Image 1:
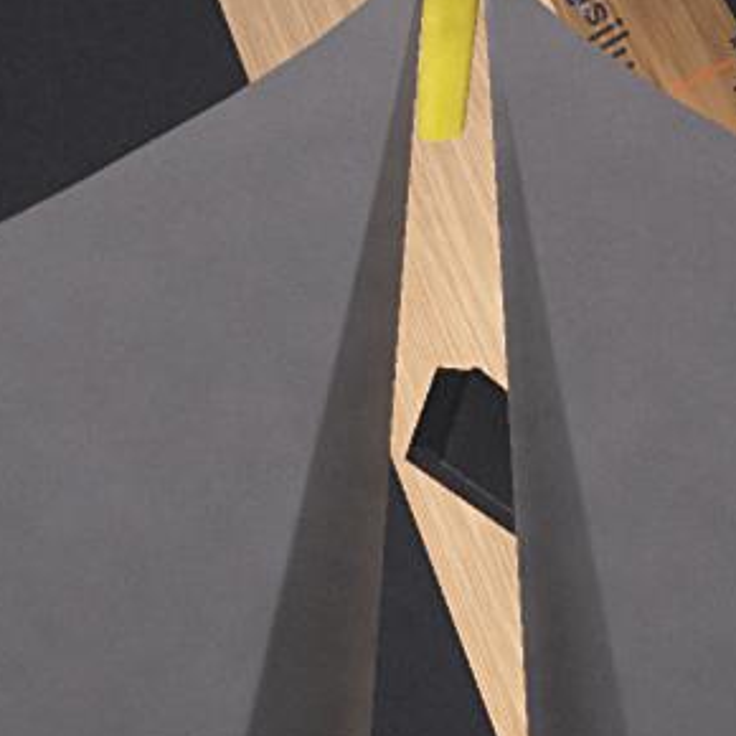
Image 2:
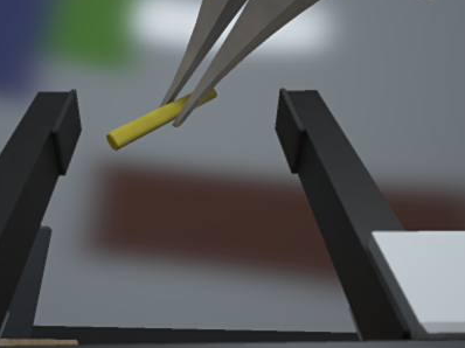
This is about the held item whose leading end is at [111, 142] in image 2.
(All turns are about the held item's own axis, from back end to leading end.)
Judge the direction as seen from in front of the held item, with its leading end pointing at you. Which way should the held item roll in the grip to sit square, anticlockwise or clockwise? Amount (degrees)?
18° anticlockwise
